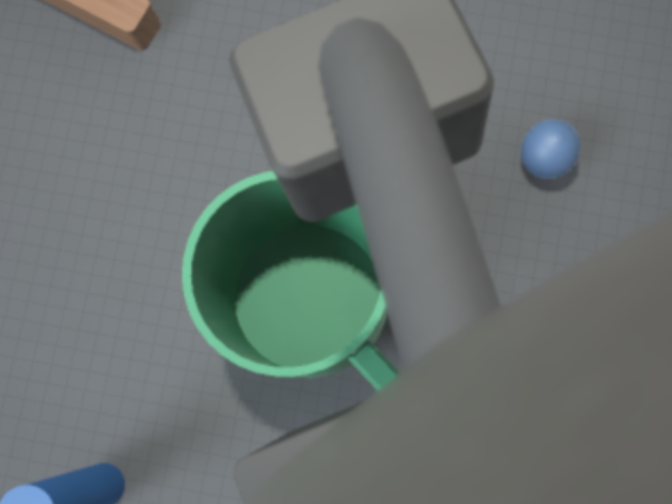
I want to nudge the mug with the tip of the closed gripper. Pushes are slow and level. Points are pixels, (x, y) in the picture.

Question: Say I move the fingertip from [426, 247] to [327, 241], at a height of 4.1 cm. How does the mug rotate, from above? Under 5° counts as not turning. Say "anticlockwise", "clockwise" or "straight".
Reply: anticlockwise
